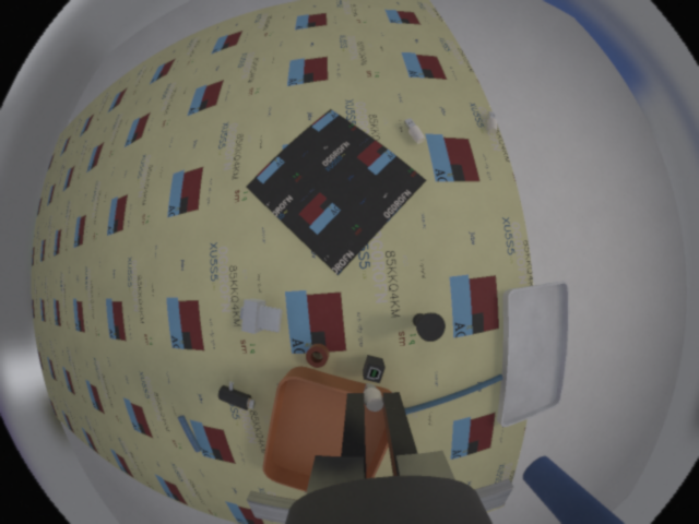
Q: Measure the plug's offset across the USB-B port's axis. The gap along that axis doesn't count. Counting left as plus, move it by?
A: -5.0 mm
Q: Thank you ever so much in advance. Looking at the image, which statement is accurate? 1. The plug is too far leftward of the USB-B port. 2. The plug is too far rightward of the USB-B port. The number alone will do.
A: 1
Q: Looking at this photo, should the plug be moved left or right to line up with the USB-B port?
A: It should be moved right.
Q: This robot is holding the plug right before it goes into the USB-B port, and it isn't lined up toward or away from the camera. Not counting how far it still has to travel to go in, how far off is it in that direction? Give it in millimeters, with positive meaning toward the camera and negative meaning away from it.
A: -2.2 mm
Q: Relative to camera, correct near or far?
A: Near
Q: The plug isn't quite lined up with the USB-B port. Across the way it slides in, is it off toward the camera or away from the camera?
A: away
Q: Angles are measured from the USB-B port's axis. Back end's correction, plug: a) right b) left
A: b
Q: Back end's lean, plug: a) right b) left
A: a
